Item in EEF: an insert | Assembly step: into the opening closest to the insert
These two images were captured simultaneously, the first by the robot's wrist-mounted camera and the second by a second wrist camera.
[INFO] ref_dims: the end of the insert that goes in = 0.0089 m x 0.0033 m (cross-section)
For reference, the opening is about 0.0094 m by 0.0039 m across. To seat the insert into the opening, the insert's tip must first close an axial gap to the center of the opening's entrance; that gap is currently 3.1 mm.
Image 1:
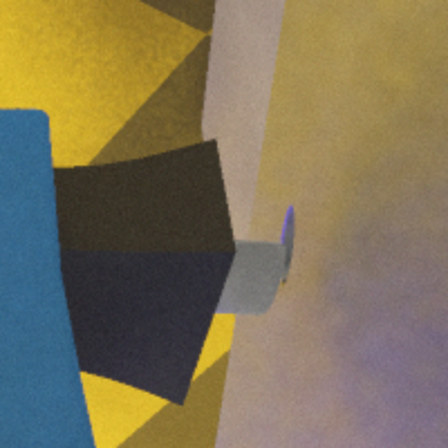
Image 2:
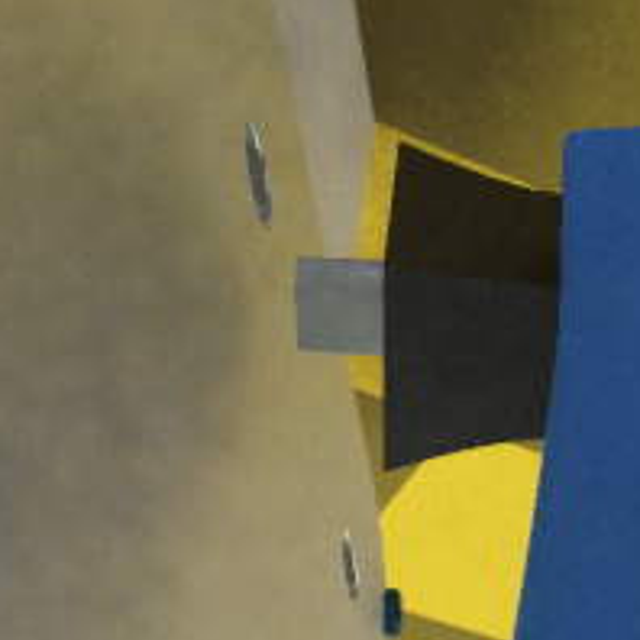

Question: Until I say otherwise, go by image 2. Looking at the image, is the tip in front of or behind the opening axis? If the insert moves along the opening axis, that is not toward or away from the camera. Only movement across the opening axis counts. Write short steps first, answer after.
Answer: Image 2: tip at [298, 304], opening at [258, 175]
Image 1: tip at [273, 279], opening at [286, 246]
Let g be the gap along the axis, d the offset away from image 2's camera, and s the offset downward in image 2
s ≈ 9.1 mm
In image 2 it looks 2.4 mm out along the axis: 0.98 g + 0.22 d - 0.01 s = 2.4
In image 1 it looks 2.8 mm across the axis (down is positive): -1.0 d + 0.05 s = 2.8
Solving: g = 3.1 mm, d = -2.3 mm
So: in front
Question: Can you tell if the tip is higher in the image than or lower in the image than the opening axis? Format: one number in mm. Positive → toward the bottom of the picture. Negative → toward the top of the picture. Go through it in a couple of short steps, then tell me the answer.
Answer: Tip at [298, 304], opening at [258, 175]
Gap along the axis ≈ 3.1 mm
Pushed straight in, it lands at [253, 306]
Its miss has a component of 130.3 px toward the bottom of the picture
Scale that way ≈ 14.3 px/mm
Offset = 130.3 / 14.3 = 9.1 mm
So: 9.1
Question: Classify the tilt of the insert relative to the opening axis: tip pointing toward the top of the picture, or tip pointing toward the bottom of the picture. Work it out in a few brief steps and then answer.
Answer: Tip at [298, 304]
10 mm back along its center line: [443, 312]
If it were straight, that would be at [442, 300]
The difference has a component of 12.2 px toward the bottom of the picture
At about 14.43 px/mm, that's 12.2 / 14.43 = 0.8 mm
Its rear end leans asin(0.8 / 10) = 5° that way, so its tip points toward the top of the picture
So: up
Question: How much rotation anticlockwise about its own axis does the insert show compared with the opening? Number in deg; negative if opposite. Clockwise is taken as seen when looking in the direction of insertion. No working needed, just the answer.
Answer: -1
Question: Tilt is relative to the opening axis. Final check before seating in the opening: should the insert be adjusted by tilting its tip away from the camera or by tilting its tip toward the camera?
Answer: It should be adjusted by tilting its tip 5° away from the camera.
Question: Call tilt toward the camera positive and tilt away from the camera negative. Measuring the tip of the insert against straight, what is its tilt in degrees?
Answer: +5°
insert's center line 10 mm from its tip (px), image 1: [156, 273]
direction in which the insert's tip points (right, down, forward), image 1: [1.00, 0.06, 0.08]
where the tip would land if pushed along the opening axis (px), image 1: [309, 278]
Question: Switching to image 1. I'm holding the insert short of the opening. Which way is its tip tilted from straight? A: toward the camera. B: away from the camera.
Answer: B
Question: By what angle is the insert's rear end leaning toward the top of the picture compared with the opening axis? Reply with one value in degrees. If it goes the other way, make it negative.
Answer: 5
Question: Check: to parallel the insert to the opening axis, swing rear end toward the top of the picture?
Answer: no
